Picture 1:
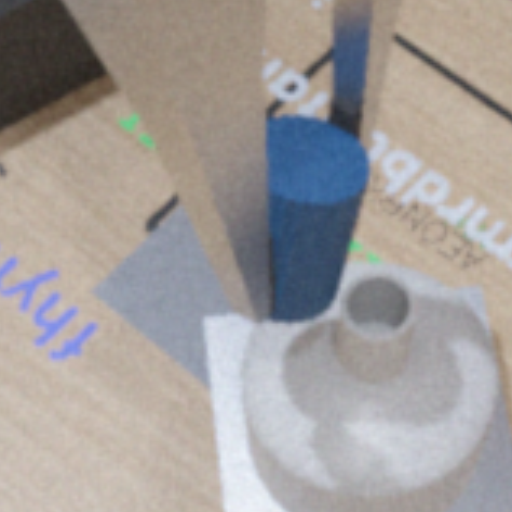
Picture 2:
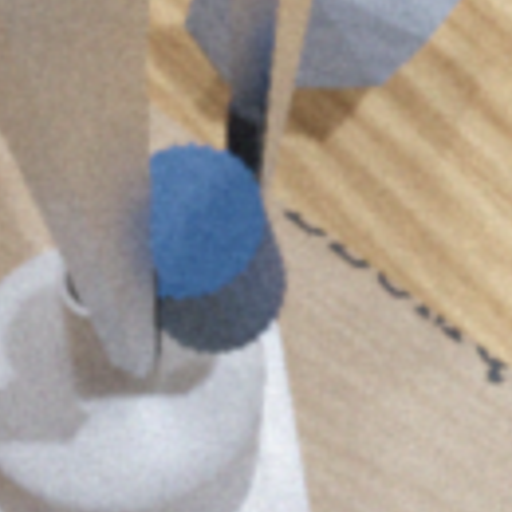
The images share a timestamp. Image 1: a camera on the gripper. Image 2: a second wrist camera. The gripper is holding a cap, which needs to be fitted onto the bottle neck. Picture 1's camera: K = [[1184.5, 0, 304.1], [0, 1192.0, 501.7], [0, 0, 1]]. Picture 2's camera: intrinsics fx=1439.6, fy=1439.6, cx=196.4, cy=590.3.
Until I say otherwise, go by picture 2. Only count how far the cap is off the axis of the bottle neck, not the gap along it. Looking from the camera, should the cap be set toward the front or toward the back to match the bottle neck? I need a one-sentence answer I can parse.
It should be set toward the back.
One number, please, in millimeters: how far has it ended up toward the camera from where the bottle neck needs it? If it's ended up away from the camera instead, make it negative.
+4 mm
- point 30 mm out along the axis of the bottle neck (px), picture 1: (389, 208)
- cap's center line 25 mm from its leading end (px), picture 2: (188, 226)
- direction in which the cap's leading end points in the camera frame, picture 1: [-0.17, 0.54, 0.82]
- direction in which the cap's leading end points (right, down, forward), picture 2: [0.17, 0.10, 0.98]
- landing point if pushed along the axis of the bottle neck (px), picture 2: (217, 298)
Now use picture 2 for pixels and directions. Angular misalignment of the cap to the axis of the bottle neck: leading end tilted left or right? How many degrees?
right, 10.3 degrees
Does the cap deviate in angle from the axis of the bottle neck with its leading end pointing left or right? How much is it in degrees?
right, 10.3 degrees
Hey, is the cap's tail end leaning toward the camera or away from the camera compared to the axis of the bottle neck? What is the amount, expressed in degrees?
toward, 13.3 degrees
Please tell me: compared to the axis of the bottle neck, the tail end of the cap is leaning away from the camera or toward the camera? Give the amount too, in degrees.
toward, 13.3 degrees
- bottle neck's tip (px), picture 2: (102, 278)
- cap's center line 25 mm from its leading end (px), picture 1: (305, 169)
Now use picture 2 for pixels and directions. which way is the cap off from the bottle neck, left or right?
right
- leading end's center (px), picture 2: (217, 286)
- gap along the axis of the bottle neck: 3 mm
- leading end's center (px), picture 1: (281, 279)
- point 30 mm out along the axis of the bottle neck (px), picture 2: (87, 152)
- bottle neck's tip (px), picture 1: (378, 305)
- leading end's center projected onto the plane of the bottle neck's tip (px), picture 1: (281, 288)
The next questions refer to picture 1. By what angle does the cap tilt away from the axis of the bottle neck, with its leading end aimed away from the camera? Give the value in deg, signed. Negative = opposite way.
-14.1
